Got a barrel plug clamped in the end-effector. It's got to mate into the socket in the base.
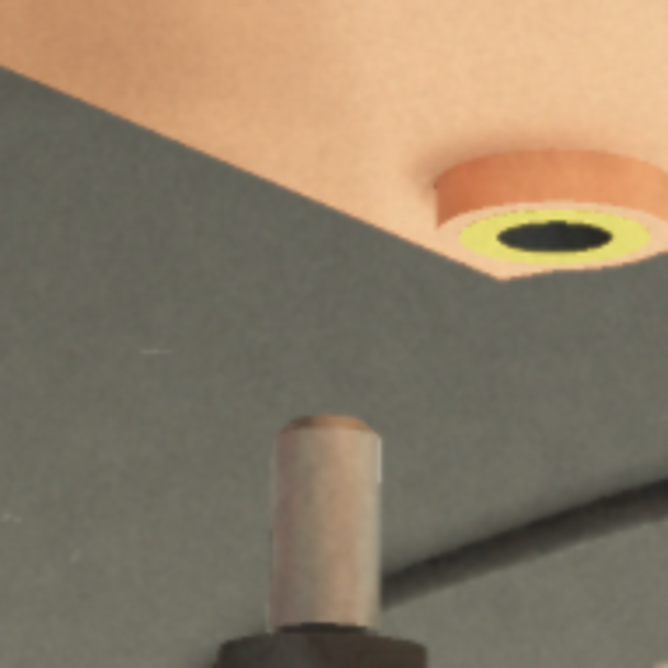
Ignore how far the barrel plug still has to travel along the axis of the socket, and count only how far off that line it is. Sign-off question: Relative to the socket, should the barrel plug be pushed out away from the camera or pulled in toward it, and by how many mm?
In toward the camera, 4 mm

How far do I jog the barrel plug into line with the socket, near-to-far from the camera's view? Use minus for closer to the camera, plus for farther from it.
-4 mm

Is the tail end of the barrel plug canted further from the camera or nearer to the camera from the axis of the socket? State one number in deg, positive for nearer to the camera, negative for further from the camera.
0

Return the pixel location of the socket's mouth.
(554,236)

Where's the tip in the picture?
(326,423)

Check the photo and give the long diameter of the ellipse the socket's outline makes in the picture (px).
117

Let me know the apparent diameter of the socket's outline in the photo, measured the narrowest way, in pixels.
33

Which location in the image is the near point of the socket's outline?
(556,220)

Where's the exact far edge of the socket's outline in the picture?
(552,253)

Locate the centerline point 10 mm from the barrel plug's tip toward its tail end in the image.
(323,628)

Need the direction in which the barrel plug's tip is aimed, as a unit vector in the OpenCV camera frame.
[0.01, -0.89, 0.46]

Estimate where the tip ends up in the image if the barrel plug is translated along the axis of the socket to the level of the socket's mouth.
(329,255)
